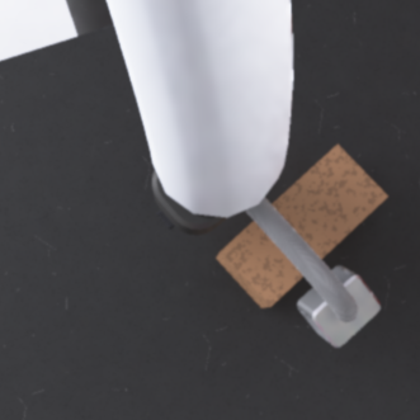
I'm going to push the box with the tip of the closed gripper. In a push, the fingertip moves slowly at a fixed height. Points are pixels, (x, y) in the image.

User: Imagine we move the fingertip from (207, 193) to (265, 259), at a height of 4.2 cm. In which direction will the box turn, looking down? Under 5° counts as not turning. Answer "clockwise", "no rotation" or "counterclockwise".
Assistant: counterclockwise
